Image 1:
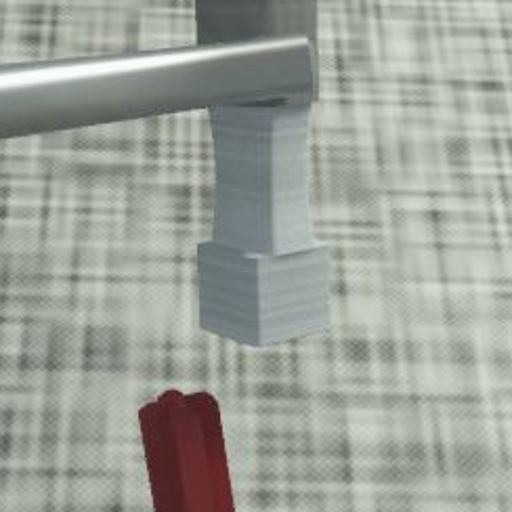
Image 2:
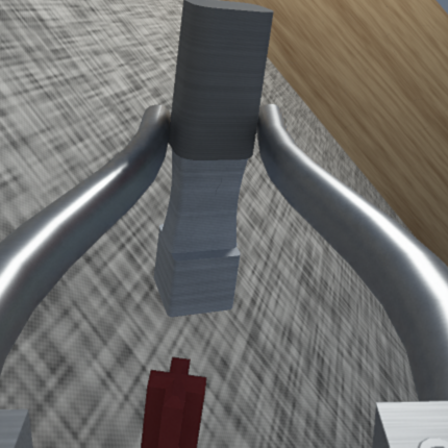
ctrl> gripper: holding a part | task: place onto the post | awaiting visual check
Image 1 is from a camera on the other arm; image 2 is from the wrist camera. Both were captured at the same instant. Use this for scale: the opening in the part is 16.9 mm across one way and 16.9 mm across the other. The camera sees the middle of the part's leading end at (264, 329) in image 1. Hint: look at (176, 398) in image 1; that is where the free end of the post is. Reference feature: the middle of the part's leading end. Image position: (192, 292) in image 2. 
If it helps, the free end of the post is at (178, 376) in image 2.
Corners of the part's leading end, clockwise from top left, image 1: (197, 328), (272, 311), (333, 329), (256, 348)
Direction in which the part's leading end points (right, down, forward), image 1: [0.04, 0.98, 0.20]
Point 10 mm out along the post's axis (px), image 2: (181, 349)
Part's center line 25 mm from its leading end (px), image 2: (201, 220)
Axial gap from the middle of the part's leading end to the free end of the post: 11 mm
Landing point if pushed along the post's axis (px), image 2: (188, 320)
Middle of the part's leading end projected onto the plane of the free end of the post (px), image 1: (271, 377)
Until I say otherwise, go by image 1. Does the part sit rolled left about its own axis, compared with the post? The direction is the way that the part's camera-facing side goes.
No
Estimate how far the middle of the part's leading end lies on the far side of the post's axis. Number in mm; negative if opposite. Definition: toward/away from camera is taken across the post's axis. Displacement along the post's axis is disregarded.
4
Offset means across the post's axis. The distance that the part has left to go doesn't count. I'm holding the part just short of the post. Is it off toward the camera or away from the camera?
It's off away from the camera.
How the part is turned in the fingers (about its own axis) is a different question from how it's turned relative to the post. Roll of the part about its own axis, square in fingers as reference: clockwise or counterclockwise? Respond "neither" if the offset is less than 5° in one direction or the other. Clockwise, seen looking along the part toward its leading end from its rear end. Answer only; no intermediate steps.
Counterclockwise
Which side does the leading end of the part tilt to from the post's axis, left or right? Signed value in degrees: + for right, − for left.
-6.3
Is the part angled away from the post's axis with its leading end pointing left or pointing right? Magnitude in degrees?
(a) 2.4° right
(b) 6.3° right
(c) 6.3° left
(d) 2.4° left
c
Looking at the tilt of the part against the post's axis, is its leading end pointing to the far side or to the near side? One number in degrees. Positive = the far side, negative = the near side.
-1.7
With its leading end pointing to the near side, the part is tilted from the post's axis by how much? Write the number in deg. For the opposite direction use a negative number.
1.7
